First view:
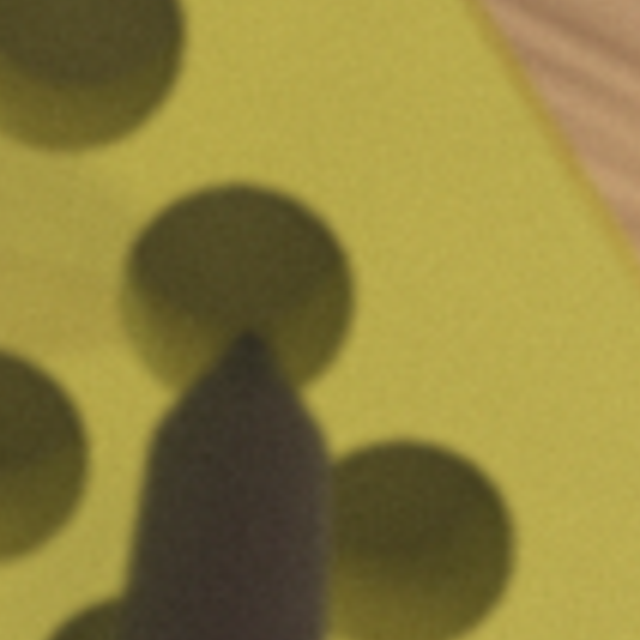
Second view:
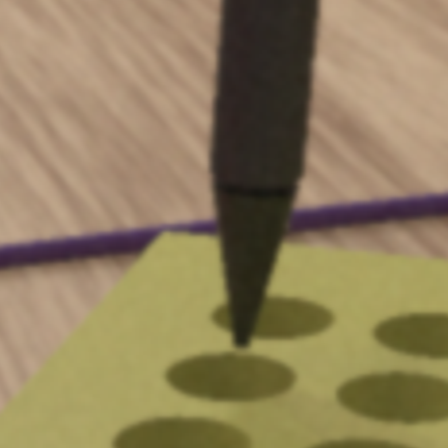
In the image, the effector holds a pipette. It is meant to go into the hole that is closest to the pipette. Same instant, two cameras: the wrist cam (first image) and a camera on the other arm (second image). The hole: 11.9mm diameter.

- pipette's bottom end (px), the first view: (250, 346)
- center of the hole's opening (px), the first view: (237, 298)
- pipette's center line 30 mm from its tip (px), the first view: (226, 586)
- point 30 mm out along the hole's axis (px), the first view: (235, 501)
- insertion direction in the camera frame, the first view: [-0.02, -0.31, 0.95]
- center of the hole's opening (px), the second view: (230, 376)
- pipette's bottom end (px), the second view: (241, 346)
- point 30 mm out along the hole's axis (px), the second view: (240, 47)
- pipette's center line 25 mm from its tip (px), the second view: (264, 74)
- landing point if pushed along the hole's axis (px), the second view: (240, 369)
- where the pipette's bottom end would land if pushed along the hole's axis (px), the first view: (250, 333)
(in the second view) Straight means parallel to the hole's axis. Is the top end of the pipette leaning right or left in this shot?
Right.
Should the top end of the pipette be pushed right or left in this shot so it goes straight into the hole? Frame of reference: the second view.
Left.
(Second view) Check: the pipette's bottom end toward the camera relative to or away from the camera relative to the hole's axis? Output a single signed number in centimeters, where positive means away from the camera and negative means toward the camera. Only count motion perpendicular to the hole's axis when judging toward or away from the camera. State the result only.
0.17
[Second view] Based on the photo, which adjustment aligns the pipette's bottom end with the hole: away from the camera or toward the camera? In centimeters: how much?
toward, 0.17 cm
